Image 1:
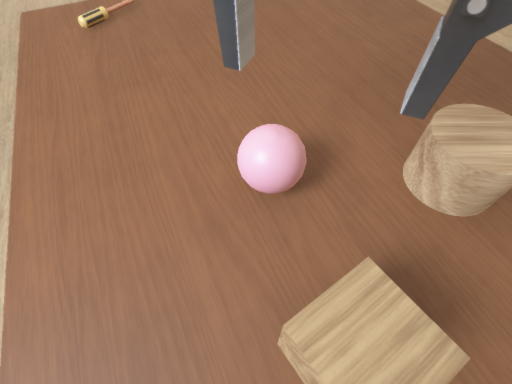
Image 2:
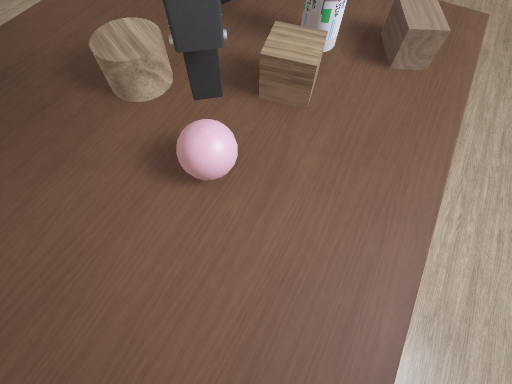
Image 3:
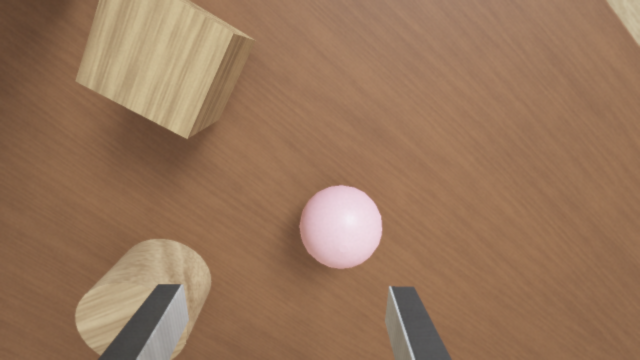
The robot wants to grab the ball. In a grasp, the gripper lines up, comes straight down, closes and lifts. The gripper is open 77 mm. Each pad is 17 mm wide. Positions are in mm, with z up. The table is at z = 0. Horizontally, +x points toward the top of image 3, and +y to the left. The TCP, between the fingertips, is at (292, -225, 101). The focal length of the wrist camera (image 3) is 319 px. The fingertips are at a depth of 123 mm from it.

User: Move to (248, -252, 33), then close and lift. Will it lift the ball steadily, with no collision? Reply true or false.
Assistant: false
